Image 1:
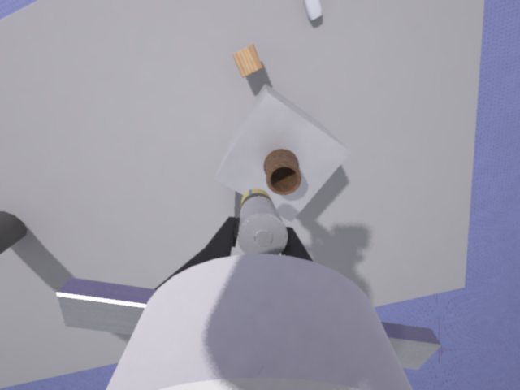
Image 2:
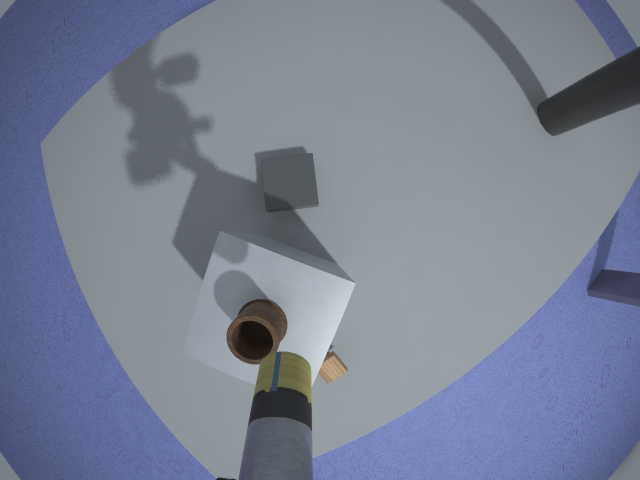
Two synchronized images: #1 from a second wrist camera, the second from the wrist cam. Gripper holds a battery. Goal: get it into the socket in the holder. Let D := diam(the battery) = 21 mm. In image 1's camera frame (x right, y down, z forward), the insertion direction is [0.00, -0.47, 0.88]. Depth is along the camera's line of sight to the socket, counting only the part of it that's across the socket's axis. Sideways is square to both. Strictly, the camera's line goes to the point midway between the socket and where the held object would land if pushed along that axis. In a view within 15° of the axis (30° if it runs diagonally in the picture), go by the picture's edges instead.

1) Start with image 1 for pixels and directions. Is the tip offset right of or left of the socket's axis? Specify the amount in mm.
left, 23 mm

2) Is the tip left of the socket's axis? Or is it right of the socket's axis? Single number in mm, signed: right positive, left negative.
-23

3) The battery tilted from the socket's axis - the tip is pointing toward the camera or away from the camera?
away

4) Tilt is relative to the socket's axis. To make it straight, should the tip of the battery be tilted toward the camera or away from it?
The tip should be tilted 17.8° toward the camera.

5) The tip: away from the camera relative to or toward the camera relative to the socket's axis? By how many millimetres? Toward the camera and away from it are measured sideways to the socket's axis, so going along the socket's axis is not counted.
toward, 3 mm

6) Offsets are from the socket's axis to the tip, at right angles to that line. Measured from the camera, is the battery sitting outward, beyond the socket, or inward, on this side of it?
Inward
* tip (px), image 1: x=256, y=203
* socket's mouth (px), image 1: x=283, y=179
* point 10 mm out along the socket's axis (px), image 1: x=284, y=184
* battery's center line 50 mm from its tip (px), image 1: x=260, y=223
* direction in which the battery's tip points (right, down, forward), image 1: [-0.06, -0.17, 0.98]
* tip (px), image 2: x=285, y=369
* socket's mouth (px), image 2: x=251, y=340
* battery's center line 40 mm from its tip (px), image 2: x=277, y=456
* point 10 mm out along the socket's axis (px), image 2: x=248, y=347
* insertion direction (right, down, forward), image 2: [-0.03, -0.01, 1.00]
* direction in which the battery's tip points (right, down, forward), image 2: [-0.03, -0.32, 0.95]
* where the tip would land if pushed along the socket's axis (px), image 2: x=292, y=335
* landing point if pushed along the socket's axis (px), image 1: x=257, y=178
